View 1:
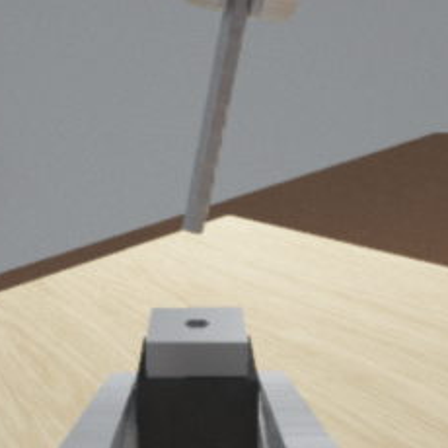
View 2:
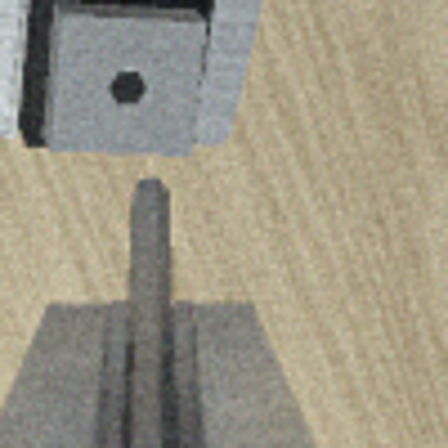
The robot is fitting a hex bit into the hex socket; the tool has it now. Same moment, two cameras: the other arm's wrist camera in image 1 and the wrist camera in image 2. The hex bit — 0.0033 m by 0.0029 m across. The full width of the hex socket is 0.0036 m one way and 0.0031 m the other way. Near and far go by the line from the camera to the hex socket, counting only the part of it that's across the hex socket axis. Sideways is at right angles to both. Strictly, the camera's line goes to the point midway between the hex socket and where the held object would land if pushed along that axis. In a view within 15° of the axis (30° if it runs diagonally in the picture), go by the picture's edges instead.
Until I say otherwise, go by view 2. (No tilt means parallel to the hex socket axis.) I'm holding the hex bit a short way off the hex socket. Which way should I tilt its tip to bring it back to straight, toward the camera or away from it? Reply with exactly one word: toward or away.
toward
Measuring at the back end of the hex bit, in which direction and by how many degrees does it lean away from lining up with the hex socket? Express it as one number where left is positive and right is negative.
+8.7°
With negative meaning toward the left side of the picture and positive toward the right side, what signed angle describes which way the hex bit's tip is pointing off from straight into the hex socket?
+8.7°
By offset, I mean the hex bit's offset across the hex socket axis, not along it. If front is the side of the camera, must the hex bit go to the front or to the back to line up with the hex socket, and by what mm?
To the front, 5.2 mm.
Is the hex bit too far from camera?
Yes
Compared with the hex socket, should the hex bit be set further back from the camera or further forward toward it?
Further forward
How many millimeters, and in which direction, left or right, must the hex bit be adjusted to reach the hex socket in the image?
3.1 mm, right
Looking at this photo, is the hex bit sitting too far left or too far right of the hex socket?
It's sitting too far left.
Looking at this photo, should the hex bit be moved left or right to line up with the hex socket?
It should be moved right.
